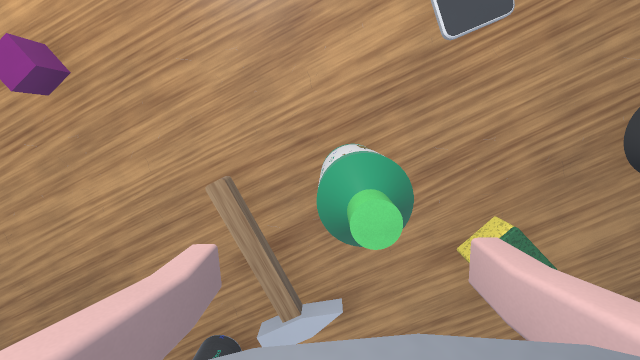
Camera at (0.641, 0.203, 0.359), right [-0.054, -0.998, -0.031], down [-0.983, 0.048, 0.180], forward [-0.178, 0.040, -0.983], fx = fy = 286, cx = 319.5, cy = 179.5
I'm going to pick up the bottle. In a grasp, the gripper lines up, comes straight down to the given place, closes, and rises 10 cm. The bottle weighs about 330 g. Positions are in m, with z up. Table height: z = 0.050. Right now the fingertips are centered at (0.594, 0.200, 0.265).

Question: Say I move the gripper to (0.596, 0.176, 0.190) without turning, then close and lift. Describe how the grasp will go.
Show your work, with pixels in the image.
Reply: Open fingertips: (305, 203) and (450, 199)
Their height above the table: 0.140 m
Way in: clear.
The fingers overlap it by 0.023 m from their tips.
Width at the pads: 0.027 m
Once gripped, the pads press on it head-on.
Weight: about 330 g
Center of mass: (358, 187), 0.008 m horizontally from the middle of where it's gripped
The pads can hold that.
Answer: It's held firmly, and lifts cleanly.

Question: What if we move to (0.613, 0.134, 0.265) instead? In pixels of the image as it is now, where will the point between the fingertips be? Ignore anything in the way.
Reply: (541, 201)

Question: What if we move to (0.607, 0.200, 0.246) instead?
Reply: (339, 211)
